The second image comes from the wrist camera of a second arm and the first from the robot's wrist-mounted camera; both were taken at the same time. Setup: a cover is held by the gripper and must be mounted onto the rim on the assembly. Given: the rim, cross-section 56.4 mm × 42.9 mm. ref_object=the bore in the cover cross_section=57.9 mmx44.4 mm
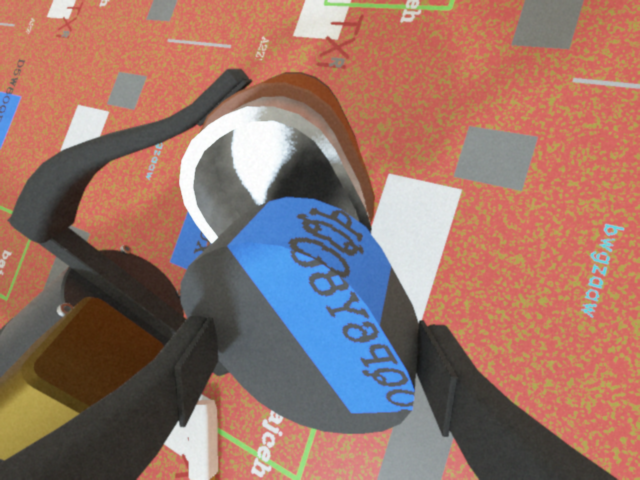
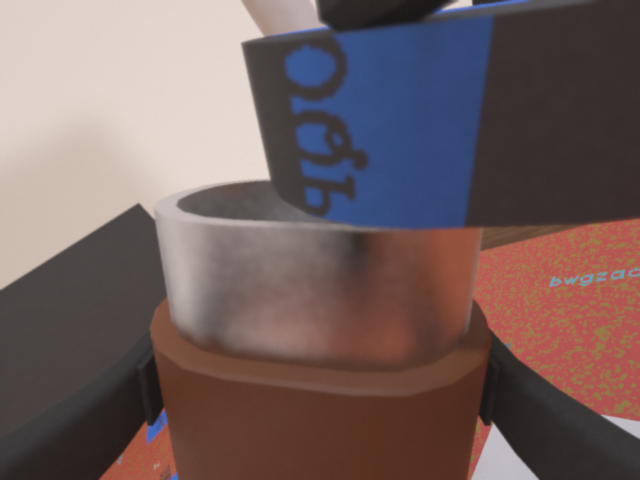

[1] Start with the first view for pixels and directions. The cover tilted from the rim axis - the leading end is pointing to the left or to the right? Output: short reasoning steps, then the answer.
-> Leading end at (318, 296)
10 mm back along its center line: (306, 323)
If it were straight, that would be at (317, 322)
The difference has a component of 10.4 px to the left
At about 3.96 px/mm, that's 10.4 / 3.96 = 2.6 mm
Its tail end leans asin(2.6 / 10) = 15° that way, so its leading end points to the right
Answer: right
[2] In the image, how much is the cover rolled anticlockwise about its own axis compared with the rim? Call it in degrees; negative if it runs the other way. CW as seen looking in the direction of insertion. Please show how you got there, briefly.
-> Across its leading end, its midline runs from (257, 205) to (367, 369)
Matched to the rim, that would run from (260, 204) to (364, 369)
So it's rolled about 2° anticlockwise
Answer: +2
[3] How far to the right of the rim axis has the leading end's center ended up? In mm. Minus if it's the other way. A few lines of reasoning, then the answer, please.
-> Leading end at (318, 296), rim at (279, 216)
Gap along the axis ≈ 8.1 mm
Pushed straight on, it lands at (318, 279)
Its miss has a component of 47.2 px to the right
Scale that way ≈ 3.52 px/mm
Offset = 47.2 / 3.52 = 13.4 mm
Answer: +13.4
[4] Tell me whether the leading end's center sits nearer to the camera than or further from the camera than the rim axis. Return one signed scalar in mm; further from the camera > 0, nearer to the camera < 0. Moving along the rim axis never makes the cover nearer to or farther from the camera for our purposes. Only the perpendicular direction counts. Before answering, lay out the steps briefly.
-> The first view: leading end at (318, 296), rim at (279, 216)
The second view: leading end at (453, 151), rim at (317, 195)
Let g be the gap along the axis, d the offset away from the first view's camera, and s the offset to the right in the first view
s ≈ 13.4 mm
In the first view it looks 18.4 mm out along the axis: 0.45 g + 0.88 d - 0.15 s = 18.4
In the second view it looks 7.0 mm out along the axis: 0.98 g - 0.14 d + 0.13 s = 7.0
Solving: g = 8.1 mm, d = 19.1 mm
Answer: +19.1
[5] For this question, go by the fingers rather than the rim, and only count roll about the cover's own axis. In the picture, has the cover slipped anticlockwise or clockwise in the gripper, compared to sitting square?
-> anticlockwise
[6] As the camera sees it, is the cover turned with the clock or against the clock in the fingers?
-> against
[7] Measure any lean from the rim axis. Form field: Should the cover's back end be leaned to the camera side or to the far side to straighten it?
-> The back end should be leaned 7° to the camera side.
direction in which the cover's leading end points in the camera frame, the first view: [0.29, -0.52, 0.80]
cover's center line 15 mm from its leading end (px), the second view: (464, 49)
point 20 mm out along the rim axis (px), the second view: (316, 78)
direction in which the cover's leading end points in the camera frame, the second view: [0.12, 0.83, 0.54]
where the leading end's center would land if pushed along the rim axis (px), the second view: (448, 199)
